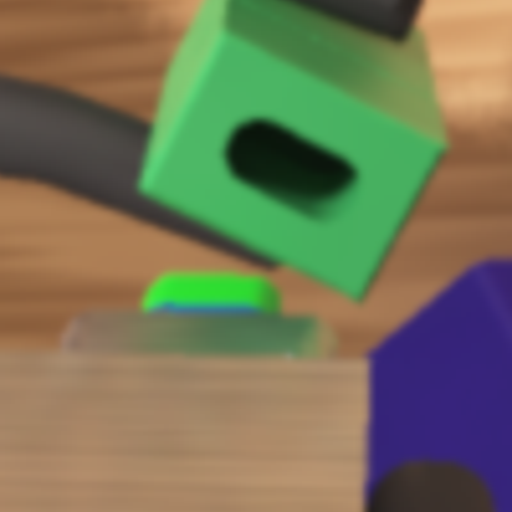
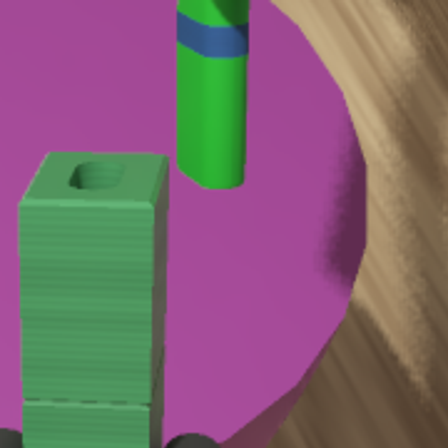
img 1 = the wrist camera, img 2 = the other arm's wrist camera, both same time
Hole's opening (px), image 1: [292, 170]
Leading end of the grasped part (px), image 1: [214, 304]
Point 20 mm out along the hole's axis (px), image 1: [290, 241]
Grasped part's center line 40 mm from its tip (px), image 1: [171, 459]
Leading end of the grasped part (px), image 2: [210, 175]
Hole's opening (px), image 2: [97, 175]
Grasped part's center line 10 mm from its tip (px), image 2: [212, 41]
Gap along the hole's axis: 0.3 mm
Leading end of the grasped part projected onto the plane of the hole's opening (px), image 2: [210, 179]
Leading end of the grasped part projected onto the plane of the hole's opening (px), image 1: [214, 302]
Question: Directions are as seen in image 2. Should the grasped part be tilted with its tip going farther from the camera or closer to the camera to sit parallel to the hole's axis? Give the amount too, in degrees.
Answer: Closer, 2°
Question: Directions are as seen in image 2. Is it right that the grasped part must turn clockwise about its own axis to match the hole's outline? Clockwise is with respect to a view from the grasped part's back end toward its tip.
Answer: Yes
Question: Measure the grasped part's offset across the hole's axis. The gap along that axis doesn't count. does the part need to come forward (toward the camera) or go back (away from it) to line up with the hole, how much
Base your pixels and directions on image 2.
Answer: back, 1.1 mm
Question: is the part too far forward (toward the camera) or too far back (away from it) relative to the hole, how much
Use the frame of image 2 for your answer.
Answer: too far forward, 1.1 mm
